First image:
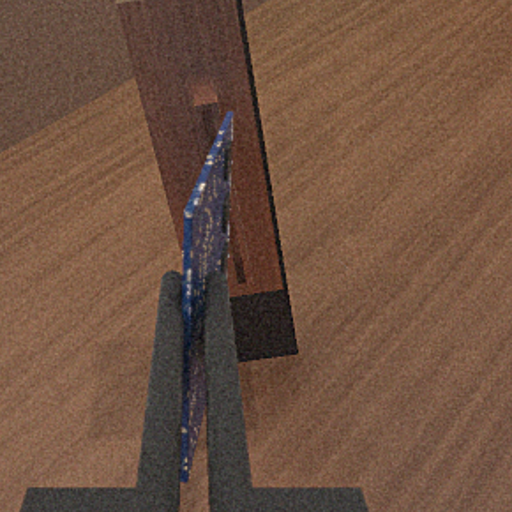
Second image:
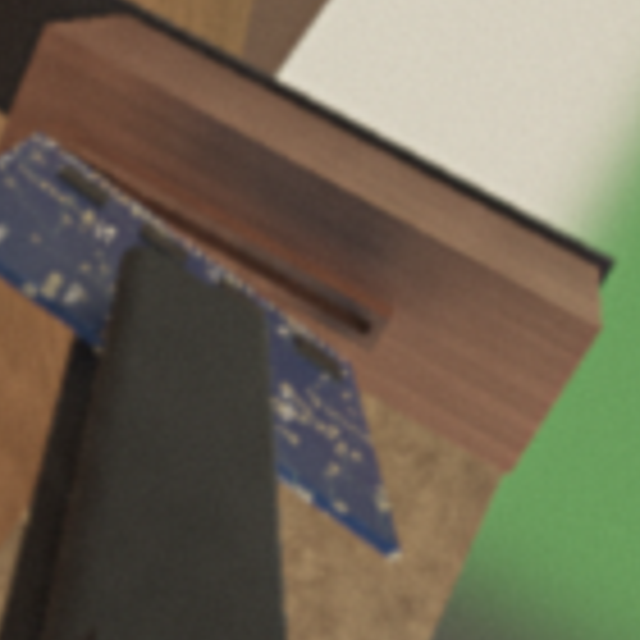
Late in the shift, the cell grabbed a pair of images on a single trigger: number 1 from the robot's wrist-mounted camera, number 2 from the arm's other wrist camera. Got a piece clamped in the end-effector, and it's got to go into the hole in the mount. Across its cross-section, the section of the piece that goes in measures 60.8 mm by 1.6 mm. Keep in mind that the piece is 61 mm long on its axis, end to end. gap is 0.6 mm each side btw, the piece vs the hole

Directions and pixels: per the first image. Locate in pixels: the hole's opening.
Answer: (225, 203)

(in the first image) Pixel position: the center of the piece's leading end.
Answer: (226, 217)

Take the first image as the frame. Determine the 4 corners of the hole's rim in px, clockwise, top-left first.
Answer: (201, 111), (211, 109), (246, 282), (238, 284)

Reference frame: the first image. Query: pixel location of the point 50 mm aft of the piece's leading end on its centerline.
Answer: (195, 324)

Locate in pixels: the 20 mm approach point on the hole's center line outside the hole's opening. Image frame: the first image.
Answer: (230, 250)

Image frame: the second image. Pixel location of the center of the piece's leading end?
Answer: (194, 252)

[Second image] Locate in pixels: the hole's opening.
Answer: (202, 235)

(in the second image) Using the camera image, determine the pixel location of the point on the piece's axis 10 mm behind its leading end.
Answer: (190, 267)

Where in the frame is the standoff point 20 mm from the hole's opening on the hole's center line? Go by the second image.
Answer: (160, 267)

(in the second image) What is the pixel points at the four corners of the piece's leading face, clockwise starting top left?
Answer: (44, 135), (345, 357), (339, 365), (38, 143)

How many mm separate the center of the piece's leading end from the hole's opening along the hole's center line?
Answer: 8.1 mm

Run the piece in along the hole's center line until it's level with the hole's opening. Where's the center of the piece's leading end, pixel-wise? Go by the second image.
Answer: (209, 239)

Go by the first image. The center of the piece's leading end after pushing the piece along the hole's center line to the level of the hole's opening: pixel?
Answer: (225, 200)

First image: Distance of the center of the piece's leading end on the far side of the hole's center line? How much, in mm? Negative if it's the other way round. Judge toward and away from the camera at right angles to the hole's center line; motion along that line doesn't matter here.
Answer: -1.3

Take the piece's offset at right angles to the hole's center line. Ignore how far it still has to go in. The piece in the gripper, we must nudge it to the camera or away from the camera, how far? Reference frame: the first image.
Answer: Away from the camera, 1.3 mm.

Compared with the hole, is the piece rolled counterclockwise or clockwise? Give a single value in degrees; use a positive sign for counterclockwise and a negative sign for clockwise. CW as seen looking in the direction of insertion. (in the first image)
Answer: -11

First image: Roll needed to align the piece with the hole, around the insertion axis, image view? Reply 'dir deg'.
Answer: ccw 11

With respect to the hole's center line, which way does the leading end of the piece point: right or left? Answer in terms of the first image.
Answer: right

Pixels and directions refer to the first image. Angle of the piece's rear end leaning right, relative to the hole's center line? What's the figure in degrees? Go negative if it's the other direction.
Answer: -10

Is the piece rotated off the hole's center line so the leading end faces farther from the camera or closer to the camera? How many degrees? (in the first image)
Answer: farther, 13°
